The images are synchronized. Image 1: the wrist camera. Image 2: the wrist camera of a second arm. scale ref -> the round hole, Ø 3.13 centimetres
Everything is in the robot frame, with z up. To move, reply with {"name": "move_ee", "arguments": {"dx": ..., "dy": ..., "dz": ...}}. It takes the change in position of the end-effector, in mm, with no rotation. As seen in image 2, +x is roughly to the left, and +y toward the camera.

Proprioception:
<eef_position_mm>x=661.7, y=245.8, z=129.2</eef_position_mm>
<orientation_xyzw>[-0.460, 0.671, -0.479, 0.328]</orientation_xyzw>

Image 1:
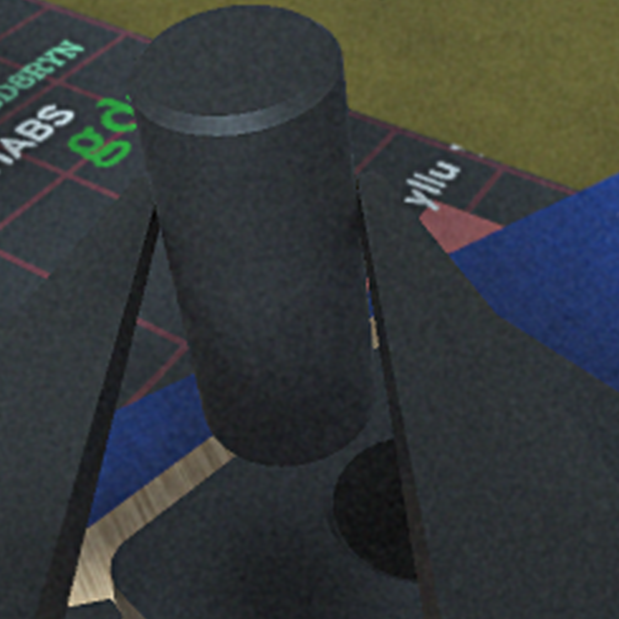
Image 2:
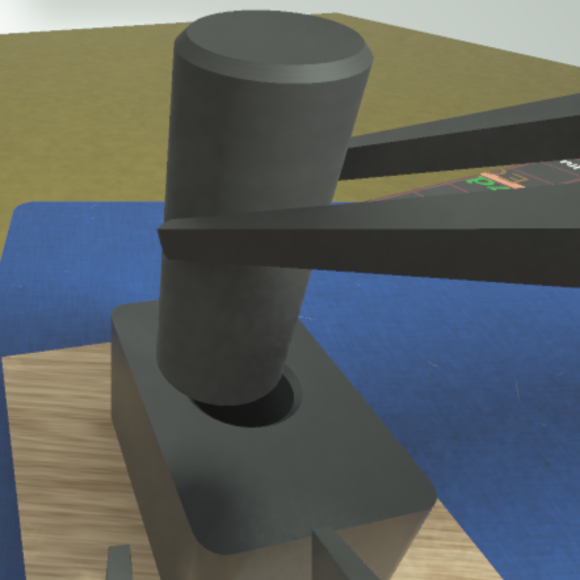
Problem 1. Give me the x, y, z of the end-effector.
x=661.7, y=245.8, z=129.2
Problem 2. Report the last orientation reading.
[-0.460, 0.671, -0.479, 0.328]
